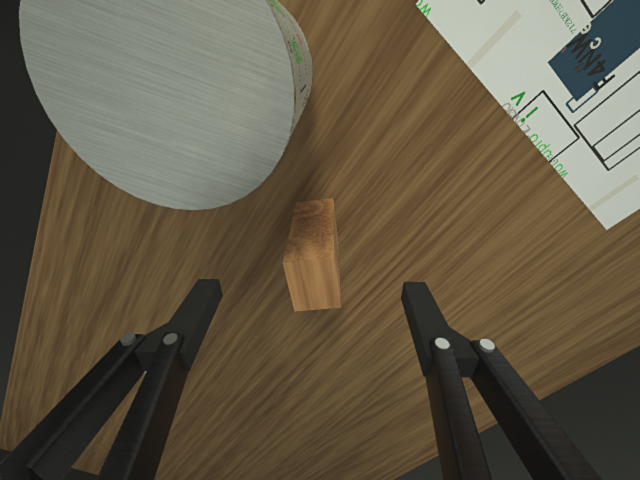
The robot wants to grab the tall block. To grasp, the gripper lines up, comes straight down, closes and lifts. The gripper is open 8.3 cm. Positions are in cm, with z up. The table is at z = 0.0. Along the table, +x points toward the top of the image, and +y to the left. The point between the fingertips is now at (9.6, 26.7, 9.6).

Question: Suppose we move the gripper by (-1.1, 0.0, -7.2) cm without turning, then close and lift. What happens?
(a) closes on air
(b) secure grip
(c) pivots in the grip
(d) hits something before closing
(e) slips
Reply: b

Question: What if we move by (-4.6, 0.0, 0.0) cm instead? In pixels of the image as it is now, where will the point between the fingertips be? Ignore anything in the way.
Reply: (312, 355)

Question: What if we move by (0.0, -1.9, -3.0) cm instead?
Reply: (348, 253)
